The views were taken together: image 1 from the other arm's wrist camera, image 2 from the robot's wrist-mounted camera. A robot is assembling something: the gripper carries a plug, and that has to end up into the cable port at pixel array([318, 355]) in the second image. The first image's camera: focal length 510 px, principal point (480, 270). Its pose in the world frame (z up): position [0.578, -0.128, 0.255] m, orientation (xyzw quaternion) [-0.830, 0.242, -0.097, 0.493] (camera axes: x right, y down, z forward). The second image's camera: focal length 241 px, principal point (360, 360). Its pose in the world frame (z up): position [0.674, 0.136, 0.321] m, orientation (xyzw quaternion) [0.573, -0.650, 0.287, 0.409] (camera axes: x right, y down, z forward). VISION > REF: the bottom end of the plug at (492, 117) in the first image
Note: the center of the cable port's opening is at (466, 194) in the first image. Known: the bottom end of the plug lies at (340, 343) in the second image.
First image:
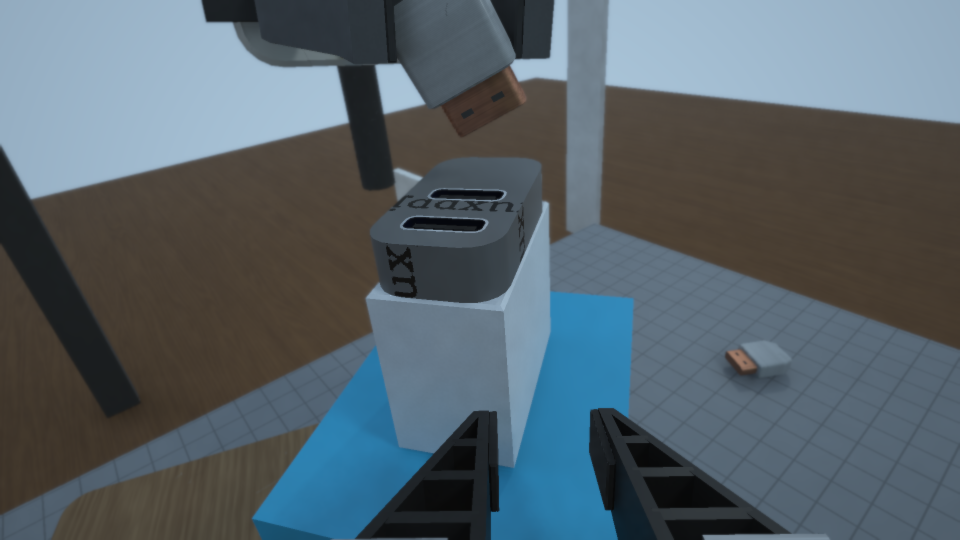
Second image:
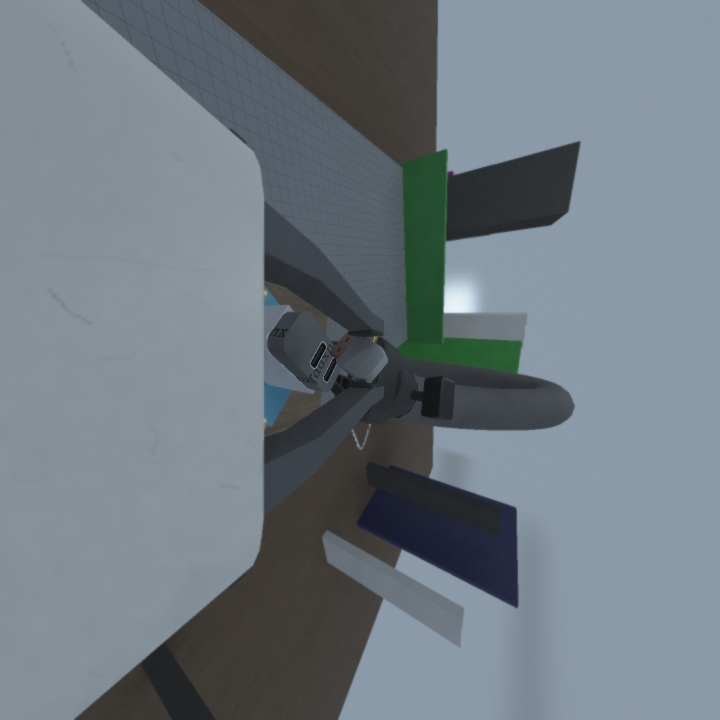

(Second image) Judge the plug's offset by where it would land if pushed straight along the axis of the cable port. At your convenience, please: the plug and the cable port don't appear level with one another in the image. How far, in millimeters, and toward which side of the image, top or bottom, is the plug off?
Toward the top, 9.9 mm

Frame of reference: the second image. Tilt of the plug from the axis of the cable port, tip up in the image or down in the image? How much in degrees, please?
25 degrees up

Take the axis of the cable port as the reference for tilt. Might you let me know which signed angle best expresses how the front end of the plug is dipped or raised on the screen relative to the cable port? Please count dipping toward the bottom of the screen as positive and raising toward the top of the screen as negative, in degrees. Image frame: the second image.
-25°

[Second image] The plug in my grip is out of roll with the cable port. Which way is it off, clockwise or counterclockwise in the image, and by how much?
Counterclockwise, by 10°.

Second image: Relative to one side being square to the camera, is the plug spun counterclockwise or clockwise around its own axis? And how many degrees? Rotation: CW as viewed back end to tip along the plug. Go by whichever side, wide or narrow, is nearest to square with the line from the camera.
7 degrees clockwise

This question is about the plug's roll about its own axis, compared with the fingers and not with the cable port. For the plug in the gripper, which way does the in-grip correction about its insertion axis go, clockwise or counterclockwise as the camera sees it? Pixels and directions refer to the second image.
counterclockwise

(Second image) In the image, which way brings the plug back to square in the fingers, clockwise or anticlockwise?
anticlockwise

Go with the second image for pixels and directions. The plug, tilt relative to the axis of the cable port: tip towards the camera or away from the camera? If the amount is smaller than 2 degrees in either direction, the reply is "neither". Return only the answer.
away

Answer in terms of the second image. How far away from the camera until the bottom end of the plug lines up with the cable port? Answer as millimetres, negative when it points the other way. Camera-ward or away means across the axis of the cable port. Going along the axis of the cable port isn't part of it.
1.4

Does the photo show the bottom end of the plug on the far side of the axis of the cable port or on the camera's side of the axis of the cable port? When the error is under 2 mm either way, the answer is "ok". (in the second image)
ok
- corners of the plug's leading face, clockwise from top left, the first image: (461, 131), (526, 95), (526, 103), (458, 139)
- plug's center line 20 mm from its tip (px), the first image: (455, 50)
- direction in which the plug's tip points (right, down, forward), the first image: [0.50, 0.74, 0.46]
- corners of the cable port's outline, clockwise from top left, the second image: (322, 341), (326, 346), (314, 369), (309, 363)
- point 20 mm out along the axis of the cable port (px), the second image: (340, 357)
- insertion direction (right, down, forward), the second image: [-0.86, -0.10, 0.50]
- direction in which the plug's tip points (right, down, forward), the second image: [-0.69, -0.50, 0.53]
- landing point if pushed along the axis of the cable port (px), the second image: (318, 342)
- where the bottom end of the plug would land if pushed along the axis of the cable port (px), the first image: (497, 186)
